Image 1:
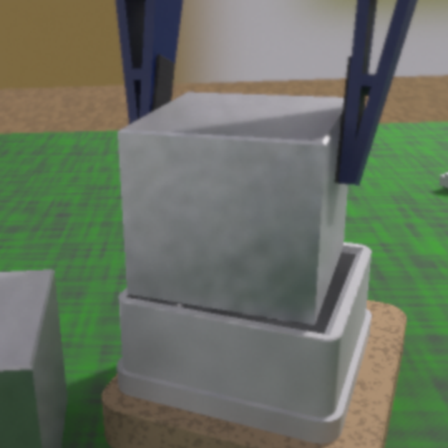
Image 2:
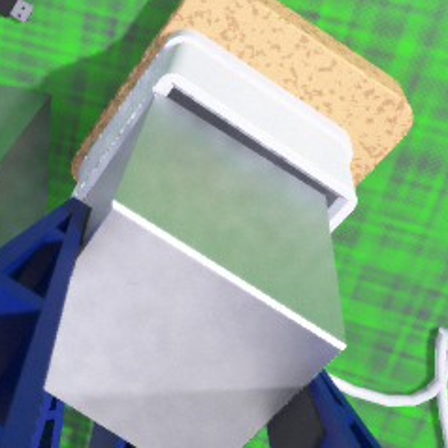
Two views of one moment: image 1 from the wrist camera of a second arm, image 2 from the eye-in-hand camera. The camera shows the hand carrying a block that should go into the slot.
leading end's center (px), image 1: [241, 270]
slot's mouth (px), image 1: [251, 271]
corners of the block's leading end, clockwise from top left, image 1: [190, 230], [340, 248], [312, 325], [130, 295]
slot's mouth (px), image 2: [200, 211]
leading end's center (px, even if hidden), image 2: [190, 208]
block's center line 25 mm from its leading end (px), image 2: [178, 266]
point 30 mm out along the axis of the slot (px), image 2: [187, 283]
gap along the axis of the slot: 0 mm
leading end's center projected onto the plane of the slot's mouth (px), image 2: [190, 208]
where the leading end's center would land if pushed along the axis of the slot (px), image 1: [241, 270]
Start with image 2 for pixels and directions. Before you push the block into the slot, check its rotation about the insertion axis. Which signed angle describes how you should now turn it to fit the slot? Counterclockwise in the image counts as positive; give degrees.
-1.9°
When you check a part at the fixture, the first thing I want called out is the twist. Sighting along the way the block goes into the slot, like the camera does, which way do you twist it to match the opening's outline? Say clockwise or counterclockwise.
clockwise
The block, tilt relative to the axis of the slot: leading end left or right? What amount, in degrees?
0.0°
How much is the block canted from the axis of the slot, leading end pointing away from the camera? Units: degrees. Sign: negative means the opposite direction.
0.0
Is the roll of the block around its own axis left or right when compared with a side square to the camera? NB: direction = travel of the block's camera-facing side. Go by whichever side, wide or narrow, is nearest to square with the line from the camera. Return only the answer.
right
